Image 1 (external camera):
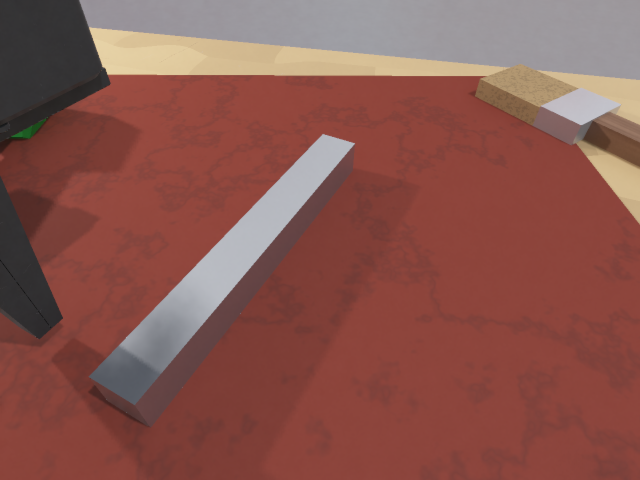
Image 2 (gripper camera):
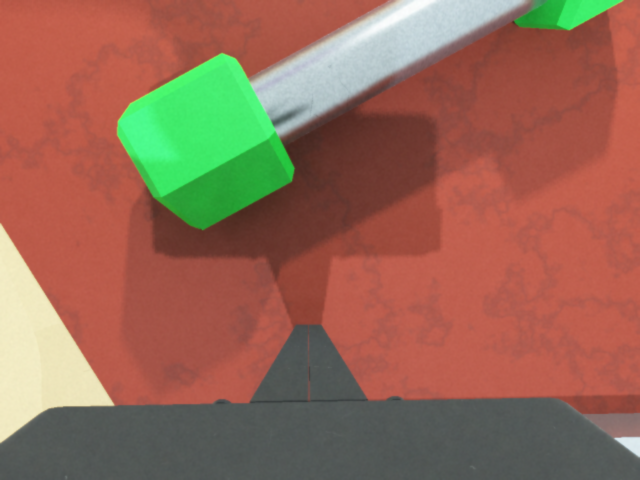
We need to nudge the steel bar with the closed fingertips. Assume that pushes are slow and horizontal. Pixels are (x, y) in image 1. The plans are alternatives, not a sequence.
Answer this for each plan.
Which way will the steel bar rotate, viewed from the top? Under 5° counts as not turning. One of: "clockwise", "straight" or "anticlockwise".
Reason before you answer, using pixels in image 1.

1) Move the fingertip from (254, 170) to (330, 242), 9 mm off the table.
Center of mass: (258, 244)
Looking along the push, its line passes 24 mm left of the center of mass.
Pushing on the left turns it clockwise.
Answer: clockwise

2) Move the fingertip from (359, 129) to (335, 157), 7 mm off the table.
Center of mass: (258, 244)
The line of the push goes through the center of mass.
That leaves almost no lever to turn it.
Answer: straight

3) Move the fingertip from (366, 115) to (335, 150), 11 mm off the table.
Center of mass: (258, 244)
The line of the push goes through the center of mass.
That leaves almost no lever to turn it.
Answer: straight

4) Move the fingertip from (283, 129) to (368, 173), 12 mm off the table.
Center of mass: (258, 244)
Looking along the push, its line passes 66 mm left of the center of mass.
Pushing on the left turns it clockwise.
Answer: clockwise

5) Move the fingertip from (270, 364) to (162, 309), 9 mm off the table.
Center of mass: (258, 244)
Looking along the push, its line passes 44 mm left of the center of mass.
Pushing on the left turns it clockwise.
Answer: clockwise
